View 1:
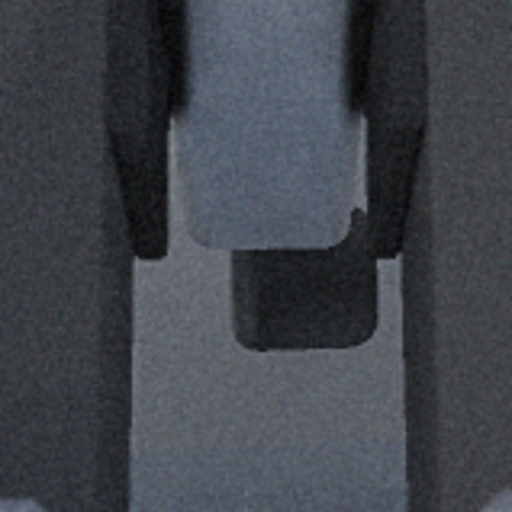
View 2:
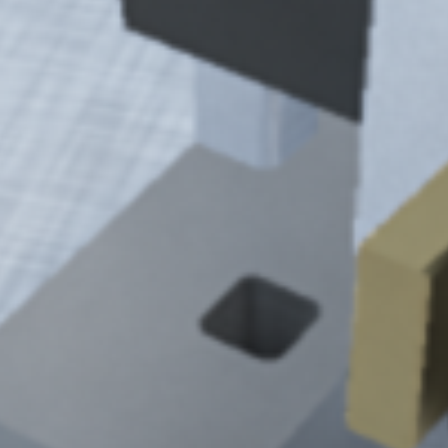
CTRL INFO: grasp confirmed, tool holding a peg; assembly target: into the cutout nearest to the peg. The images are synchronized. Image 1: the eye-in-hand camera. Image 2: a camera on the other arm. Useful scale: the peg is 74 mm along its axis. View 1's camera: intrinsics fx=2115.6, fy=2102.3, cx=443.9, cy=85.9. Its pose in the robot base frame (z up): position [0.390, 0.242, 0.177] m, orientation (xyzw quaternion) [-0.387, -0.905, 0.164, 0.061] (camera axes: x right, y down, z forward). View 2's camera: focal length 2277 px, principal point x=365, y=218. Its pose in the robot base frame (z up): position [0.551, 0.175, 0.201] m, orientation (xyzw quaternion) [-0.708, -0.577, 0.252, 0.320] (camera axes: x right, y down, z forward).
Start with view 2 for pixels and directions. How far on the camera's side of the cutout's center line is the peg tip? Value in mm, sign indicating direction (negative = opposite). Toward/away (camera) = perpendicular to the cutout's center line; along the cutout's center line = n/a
0
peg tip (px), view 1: x=267, y=170
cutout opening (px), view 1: x=303, y=277
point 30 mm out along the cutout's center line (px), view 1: x=265, y=155
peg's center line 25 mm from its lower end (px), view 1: x=267, y=23
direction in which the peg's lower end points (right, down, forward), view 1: [-0.08, 0.35, 0.93]
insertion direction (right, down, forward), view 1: [0.02, 0.34, 0.94]
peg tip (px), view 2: x=256, y=132
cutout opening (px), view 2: x=260, y=317
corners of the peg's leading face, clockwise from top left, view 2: x=185, y=138, x=243, y=92, x=325, y=126, x=269, y=173
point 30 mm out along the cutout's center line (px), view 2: x=254, y=111
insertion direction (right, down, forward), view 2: [-0.01, 0.74, 0.67]
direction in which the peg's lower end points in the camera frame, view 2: [-0.06, 0.80, 0.60]
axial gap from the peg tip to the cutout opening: 27 mm
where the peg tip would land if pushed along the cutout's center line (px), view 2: x=260, y=318
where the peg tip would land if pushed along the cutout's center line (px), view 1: x=302, y=279
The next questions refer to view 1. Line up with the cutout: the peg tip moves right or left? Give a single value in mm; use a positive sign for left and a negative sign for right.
0
